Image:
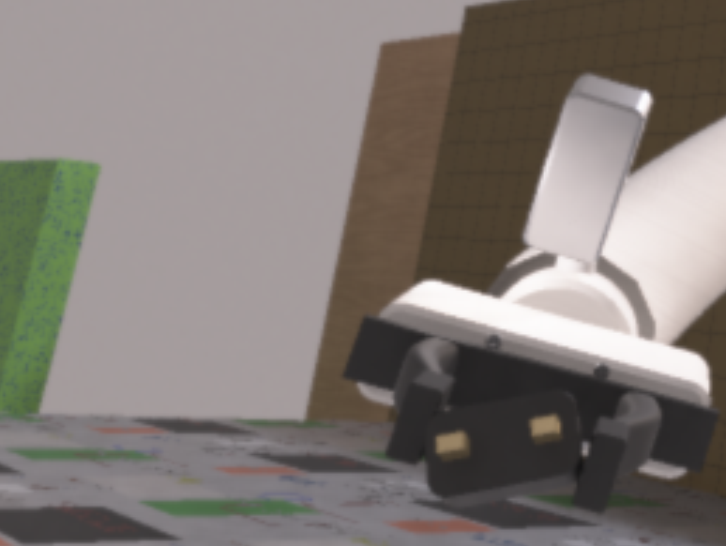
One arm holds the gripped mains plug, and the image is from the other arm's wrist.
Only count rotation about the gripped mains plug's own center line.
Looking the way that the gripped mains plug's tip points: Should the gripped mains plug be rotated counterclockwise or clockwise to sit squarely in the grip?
counterclockwise

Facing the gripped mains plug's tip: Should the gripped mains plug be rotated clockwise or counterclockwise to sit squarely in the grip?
clockwise
